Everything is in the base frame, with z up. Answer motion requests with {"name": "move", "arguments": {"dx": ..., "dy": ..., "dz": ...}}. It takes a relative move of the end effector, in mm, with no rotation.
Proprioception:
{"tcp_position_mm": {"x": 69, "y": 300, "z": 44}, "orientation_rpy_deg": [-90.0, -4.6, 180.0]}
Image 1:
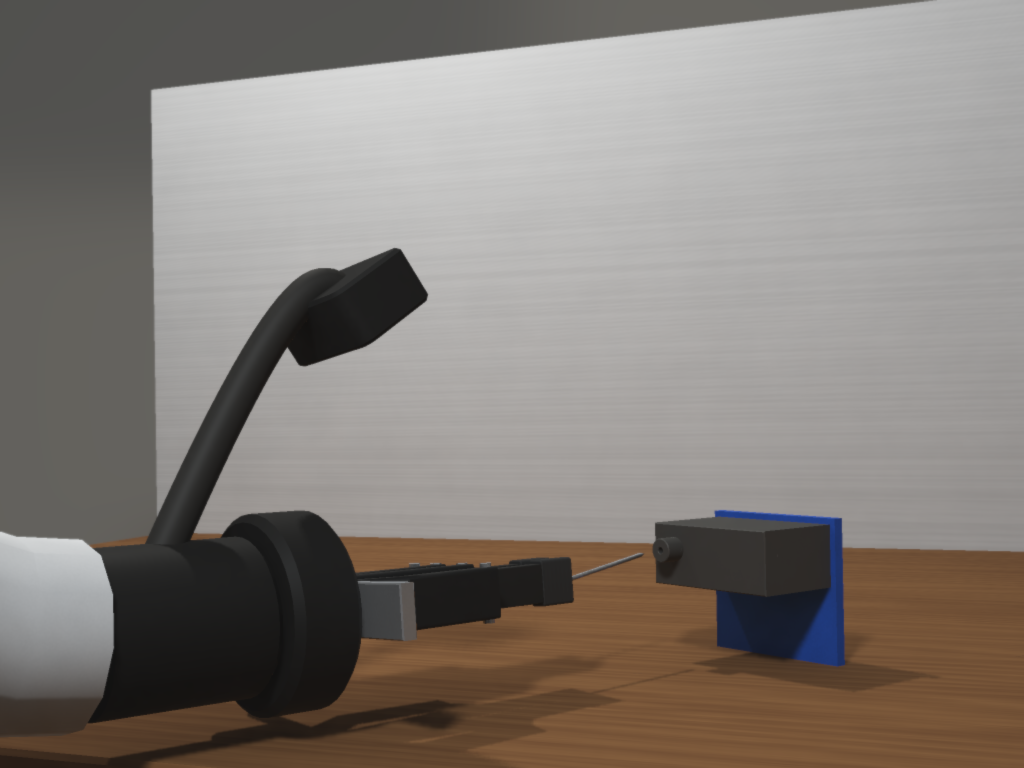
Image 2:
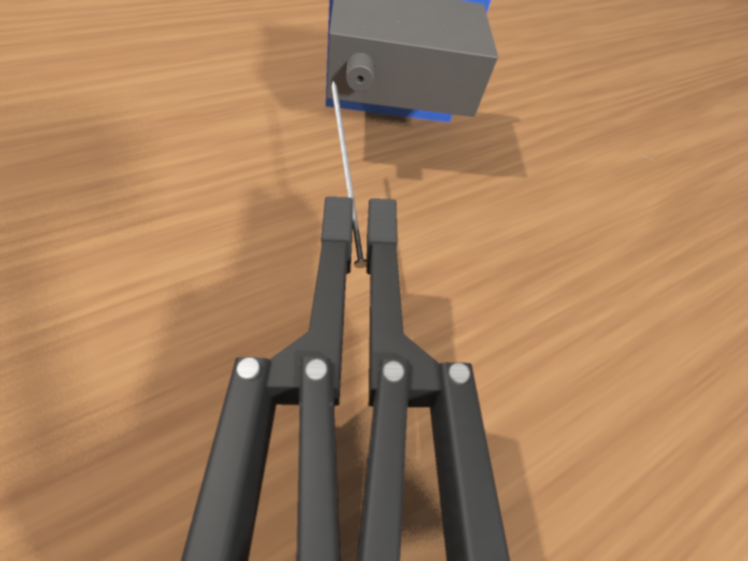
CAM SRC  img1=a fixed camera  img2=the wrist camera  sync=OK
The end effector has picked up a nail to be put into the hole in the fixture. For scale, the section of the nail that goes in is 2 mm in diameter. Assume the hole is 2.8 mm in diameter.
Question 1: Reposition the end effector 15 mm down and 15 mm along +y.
{"name": "move", "arguments": {"dx": 0, "dy": 15, "dz": -15}}
